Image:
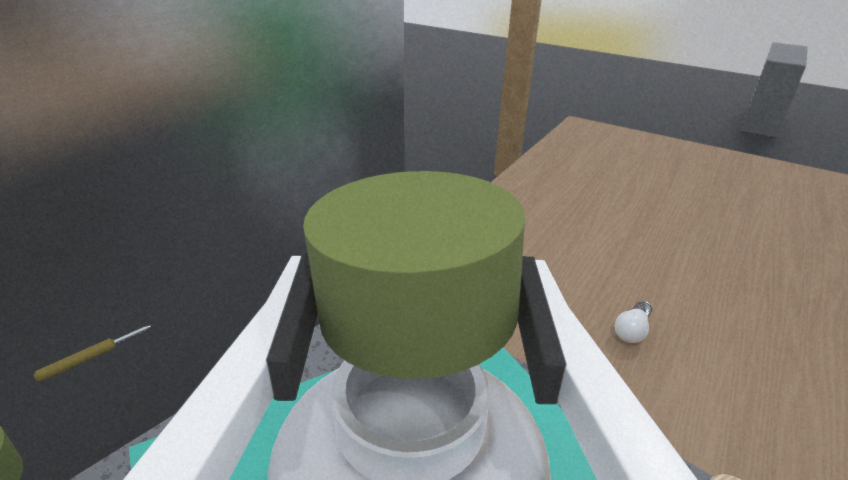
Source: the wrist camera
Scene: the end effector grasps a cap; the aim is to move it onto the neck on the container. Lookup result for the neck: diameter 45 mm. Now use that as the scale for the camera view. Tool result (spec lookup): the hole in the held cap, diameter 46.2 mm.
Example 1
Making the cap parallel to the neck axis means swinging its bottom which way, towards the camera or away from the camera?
Away

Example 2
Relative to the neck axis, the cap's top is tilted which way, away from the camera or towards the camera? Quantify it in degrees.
Away, 4°

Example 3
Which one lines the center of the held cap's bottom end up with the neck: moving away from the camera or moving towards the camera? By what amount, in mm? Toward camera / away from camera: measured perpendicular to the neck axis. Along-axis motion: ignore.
Towards, 1.5 mm

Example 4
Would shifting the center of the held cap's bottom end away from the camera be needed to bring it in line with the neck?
No

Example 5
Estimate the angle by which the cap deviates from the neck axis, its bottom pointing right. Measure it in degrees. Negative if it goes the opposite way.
+3

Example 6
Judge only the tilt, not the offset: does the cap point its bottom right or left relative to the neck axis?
Right

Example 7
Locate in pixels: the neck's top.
(410, 385)

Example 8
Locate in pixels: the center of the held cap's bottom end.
(418, 308)

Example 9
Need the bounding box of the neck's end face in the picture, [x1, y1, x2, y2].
[334, 332, 486, 451]

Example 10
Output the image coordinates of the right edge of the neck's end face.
(486, 385)

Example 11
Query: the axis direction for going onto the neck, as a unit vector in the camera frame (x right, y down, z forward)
[-0.02, 0.84, 0.55]

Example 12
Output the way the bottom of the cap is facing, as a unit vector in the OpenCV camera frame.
[0.03, 0.87, 0.49]

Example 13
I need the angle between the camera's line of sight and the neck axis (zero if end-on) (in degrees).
41°

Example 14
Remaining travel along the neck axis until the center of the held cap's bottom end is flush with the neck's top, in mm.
27.3 mm

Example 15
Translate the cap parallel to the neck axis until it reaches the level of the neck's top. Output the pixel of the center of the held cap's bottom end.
(417, 381)

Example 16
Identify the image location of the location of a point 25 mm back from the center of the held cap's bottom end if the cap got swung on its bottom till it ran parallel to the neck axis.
(420, 226)

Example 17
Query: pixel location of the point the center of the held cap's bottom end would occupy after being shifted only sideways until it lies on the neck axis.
(411, 312)
